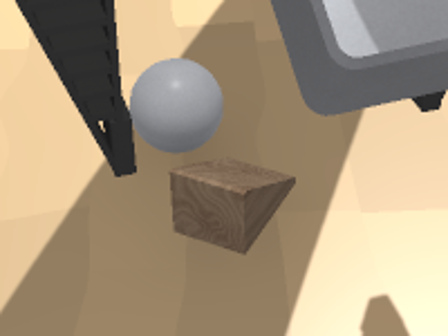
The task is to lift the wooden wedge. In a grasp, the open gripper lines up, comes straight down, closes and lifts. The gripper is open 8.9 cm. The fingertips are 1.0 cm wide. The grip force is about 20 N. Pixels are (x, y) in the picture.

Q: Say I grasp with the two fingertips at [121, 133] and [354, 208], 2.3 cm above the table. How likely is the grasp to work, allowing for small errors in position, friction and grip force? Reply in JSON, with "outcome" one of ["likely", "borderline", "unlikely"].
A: {"outcome": "borderline"}
